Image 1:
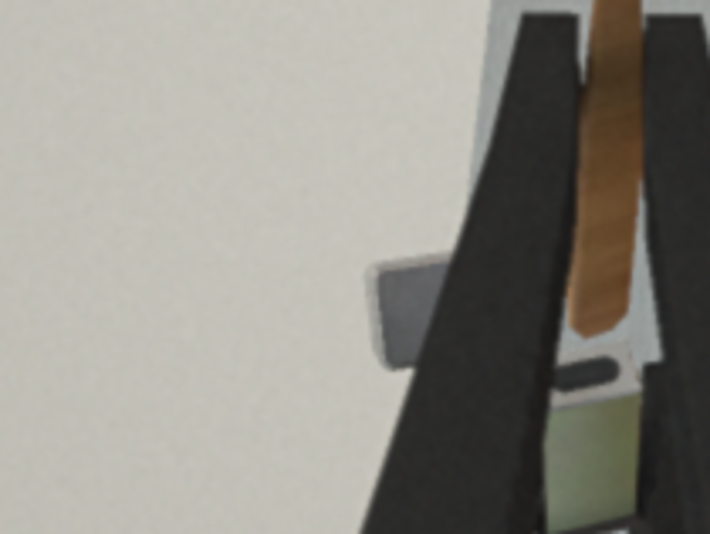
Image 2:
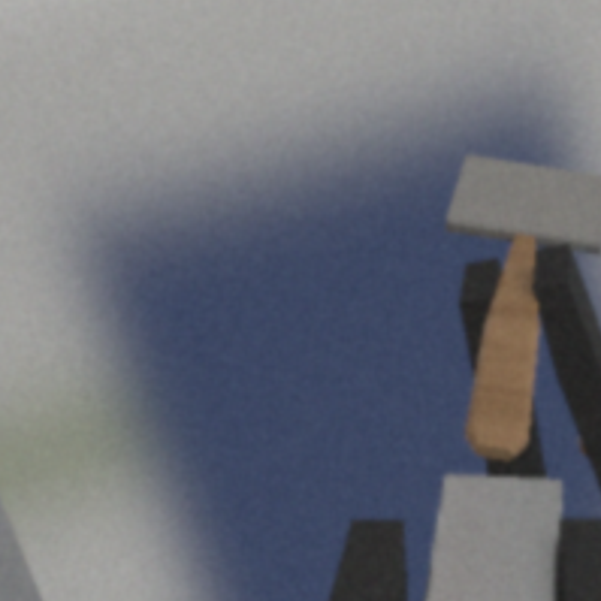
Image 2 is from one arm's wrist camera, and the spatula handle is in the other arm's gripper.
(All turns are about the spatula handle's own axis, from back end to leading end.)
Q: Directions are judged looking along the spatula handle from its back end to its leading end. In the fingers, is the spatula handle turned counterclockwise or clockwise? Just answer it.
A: counterclockwise
